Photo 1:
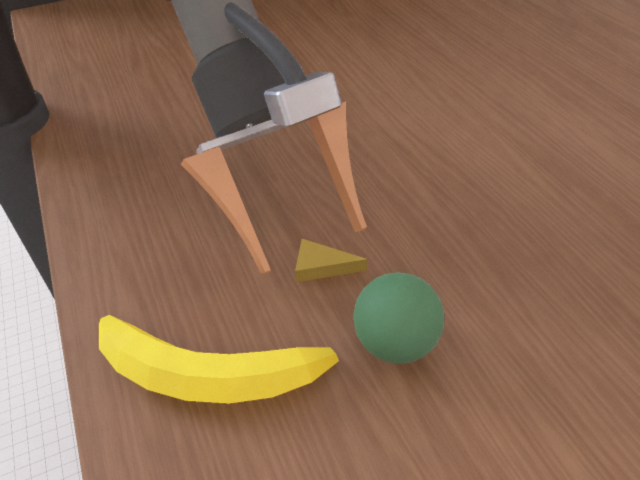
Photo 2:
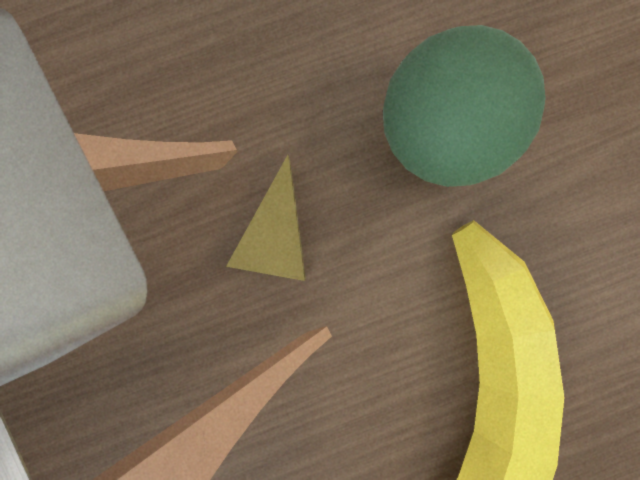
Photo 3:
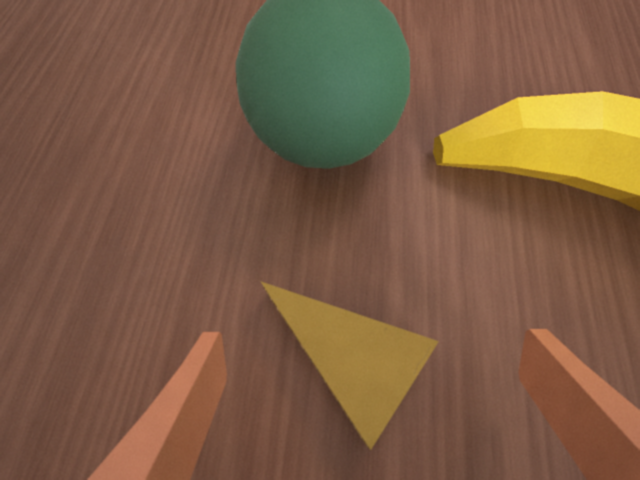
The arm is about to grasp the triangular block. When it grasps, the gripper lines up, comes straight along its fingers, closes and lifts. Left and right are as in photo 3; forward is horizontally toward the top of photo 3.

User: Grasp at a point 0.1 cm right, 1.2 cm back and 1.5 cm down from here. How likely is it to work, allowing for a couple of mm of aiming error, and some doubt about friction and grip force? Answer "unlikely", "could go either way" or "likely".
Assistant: could go either way
